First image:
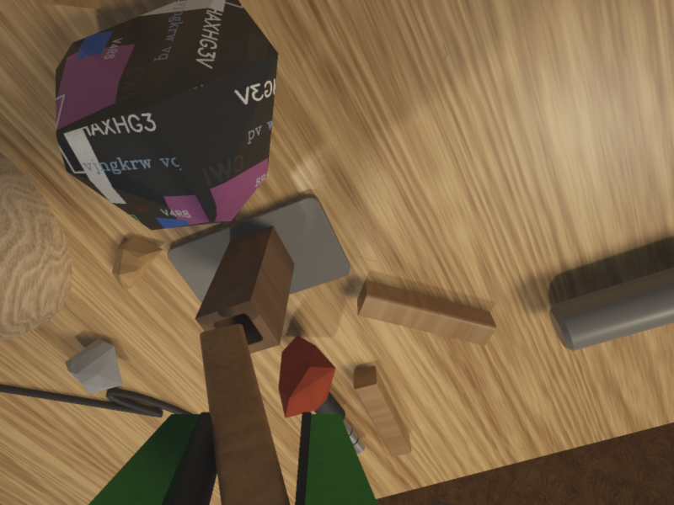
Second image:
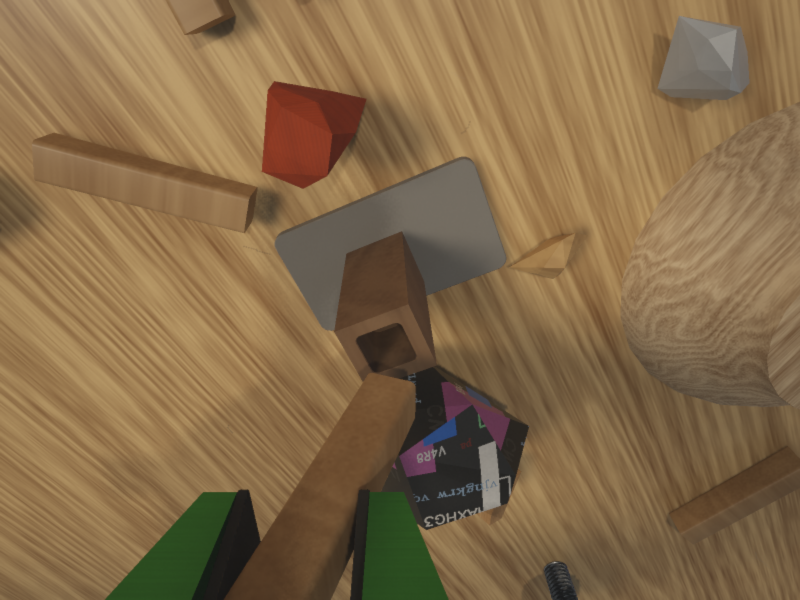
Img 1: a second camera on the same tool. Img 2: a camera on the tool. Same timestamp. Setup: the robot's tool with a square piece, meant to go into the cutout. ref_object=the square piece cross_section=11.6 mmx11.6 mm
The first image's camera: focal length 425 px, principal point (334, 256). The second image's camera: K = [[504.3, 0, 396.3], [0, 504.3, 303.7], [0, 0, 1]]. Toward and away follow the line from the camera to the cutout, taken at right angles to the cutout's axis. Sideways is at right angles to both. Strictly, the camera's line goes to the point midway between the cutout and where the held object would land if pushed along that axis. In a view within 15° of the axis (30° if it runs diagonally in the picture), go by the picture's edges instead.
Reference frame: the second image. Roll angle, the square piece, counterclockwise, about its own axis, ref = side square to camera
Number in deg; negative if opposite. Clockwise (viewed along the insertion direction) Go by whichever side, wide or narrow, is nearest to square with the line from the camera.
21.9
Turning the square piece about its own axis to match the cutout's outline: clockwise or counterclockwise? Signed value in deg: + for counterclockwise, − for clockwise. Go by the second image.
22.7
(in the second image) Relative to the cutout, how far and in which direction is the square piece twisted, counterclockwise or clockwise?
It's twisted 22.7° clockwise.
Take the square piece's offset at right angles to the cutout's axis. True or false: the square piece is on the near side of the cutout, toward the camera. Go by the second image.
False
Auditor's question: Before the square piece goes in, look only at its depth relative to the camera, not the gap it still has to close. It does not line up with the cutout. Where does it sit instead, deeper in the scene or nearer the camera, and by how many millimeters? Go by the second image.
Deeper in the scene, 5.7 mm
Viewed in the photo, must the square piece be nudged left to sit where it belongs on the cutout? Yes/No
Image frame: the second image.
Yes
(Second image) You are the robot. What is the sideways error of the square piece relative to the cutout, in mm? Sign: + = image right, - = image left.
+0.9 mm
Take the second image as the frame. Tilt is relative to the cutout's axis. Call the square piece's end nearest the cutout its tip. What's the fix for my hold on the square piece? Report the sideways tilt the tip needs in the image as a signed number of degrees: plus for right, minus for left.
-21.1°
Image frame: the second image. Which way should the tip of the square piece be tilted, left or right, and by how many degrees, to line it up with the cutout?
Left, 21.1 degrees
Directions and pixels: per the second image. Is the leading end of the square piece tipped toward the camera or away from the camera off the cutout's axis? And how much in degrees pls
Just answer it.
1.4° toward
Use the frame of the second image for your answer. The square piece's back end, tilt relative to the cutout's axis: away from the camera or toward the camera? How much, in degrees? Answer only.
1.4° away
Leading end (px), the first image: (223, 343)
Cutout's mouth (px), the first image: (238, 332)
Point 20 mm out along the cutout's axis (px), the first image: (222, 383)
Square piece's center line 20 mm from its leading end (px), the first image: (234, 398)
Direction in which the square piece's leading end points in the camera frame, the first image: [-0.34, -0.49, 0.81]
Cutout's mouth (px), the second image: (386, 349)
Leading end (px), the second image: (391, 396)
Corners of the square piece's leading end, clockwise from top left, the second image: (367, 371), (415, 382), (415, 421), (368, 409)
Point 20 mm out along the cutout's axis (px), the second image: (387, 404)
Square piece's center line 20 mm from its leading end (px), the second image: (356, 461)
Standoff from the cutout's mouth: 10.9 mm
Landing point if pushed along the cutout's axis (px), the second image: (390, 368)
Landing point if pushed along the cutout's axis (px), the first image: (232, 317)
